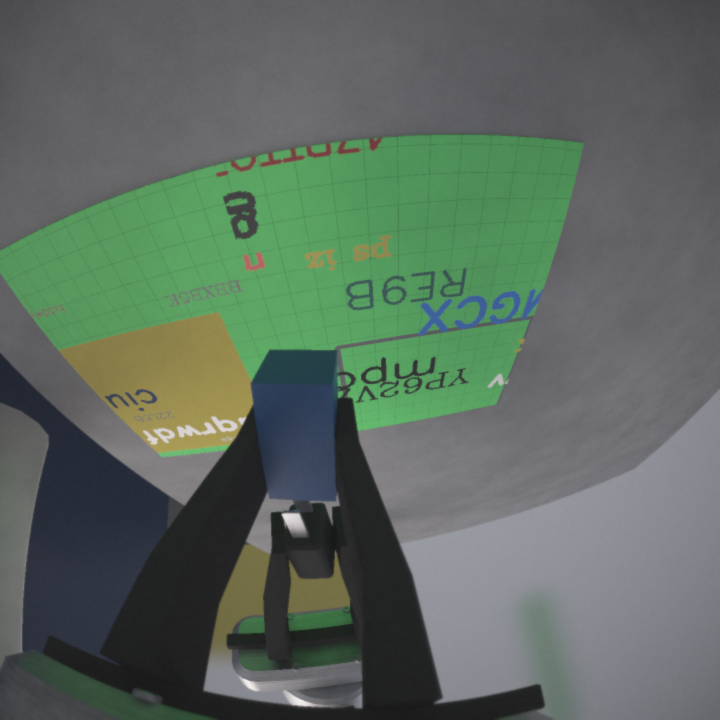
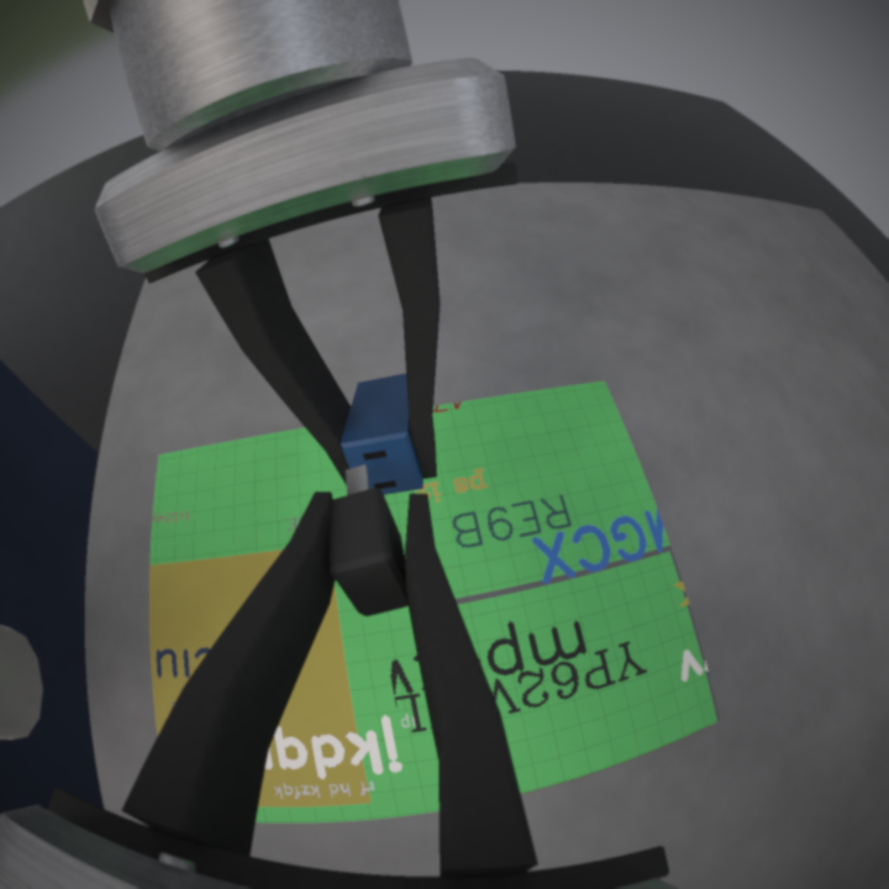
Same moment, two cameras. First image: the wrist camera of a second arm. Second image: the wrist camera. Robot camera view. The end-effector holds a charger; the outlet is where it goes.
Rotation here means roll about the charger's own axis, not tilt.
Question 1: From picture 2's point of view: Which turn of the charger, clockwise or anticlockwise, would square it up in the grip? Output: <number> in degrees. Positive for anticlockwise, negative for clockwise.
-13
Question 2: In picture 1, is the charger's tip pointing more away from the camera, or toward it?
Toward
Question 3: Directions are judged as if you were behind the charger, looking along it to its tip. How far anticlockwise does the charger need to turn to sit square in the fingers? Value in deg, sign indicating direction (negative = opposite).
-13
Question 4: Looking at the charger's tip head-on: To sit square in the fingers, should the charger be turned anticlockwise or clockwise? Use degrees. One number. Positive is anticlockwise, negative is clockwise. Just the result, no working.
13
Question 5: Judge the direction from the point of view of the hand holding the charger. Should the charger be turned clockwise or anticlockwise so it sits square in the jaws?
Clockwise
